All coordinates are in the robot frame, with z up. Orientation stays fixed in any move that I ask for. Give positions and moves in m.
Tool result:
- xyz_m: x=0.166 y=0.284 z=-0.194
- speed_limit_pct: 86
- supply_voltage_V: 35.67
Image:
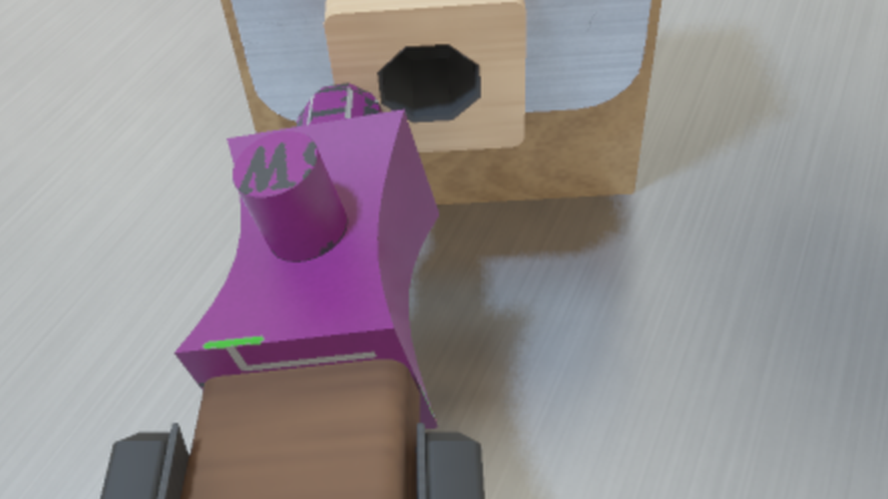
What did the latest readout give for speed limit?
86%
